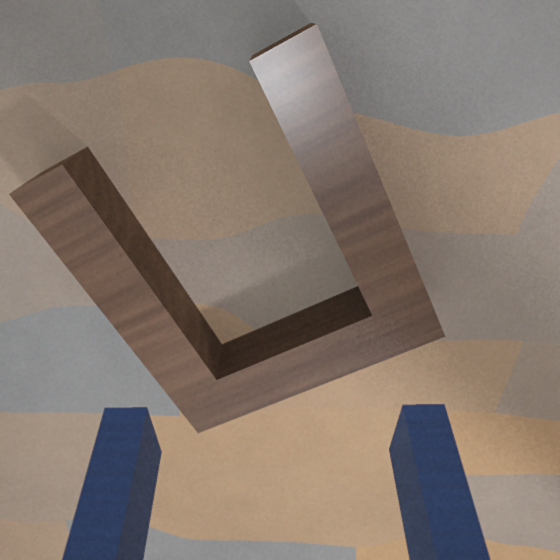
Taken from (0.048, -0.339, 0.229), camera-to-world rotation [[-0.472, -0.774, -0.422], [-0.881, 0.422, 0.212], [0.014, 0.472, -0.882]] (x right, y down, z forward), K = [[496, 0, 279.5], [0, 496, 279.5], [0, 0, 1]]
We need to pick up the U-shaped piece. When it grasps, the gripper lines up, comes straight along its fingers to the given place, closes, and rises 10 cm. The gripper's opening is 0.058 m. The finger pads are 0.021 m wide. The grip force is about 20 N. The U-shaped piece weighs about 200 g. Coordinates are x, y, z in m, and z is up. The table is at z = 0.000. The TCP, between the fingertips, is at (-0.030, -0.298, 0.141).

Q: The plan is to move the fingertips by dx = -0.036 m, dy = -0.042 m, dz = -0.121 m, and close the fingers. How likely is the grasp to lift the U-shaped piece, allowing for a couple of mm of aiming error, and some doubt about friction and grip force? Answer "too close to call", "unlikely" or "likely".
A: likely

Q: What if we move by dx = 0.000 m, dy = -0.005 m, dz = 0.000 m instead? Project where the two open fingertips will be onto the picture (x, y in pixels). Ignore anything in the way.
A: (173, 422) and (415, 419)

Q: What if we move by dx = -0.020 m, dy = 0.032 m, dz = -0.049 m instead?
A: (143, 395) and (304, 394)
